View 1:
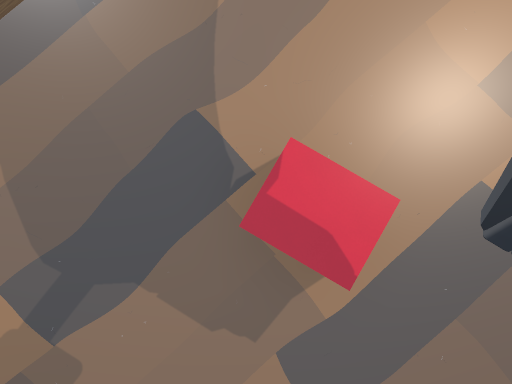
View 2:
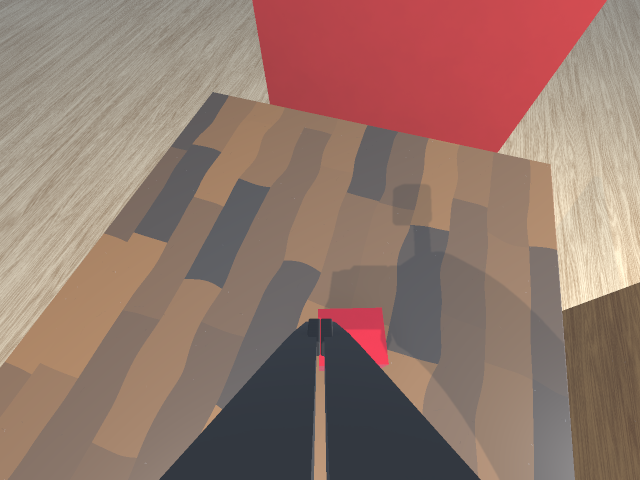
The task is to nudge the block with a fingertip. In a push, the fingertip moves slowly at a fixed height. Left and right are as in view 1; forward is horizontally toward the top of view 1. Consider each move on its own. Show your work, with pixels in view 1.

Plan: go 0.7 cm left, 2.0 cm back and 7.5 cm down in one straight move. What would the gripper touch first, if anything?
Path of the gripper's tip: (508, 242) to (371, 274)
Height above the table: 12.7 cm to 5.3 cm
Nothing is in the way.
Answer: Nothing

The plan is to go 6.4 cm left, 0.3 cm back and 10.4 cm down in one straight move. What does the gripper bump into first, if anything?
Path of the gripper's tip: (508, 242) to (238, 232)
Height above the table: 12.7 cm to 2.3 cm
After 9.5 cm, a finger hits the block at (269, 226).
Answer: The block

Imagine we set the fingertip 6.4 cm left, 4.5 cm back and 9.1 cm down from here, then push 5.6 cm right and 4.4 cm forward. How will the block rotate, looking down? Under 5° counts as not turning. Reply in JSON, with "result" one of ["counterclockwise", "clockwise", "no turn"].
Center of mass: (312, 212)
Path: (236, 324) to (358, 227)
Looking along the push, its line passes 1.7 cm right of the center of mass.
Pushing on the right turns it counterclockwise.
Answer: {"result": "counterclockwise"}

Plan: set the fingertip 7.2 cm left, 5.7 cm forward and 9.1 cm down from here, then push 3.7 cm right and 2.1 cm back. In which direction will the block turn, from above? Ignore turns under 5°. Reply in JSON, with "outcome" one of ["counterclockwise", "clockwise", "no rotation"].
Center of mass: (312, 212)
Path: (220, 104) to (298, 149)
Looking along the push, its line passes 2.2 cm left of the center of mass.
Pushing on the left turns it clockwise.
Answer: {"outcome": "clockwise"}

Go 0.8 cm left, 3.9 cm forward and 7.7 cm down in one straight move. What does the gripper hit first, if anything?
Path of the gripper's tip: (508, 242) to (365, 138)
Height above the table: 12.7 cm to 5.0 cm
Nothing is in the way.
Answer: Nothing

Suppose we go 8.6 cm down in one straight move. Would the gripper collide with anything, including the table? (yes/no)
Path of the gripper's tip: (508, 242) to (378, 226)
Height above the table: 12.7 cm to 4.1 cm
After 8.1 cm, a finger hits the block at (381, 220).
Answer: yes
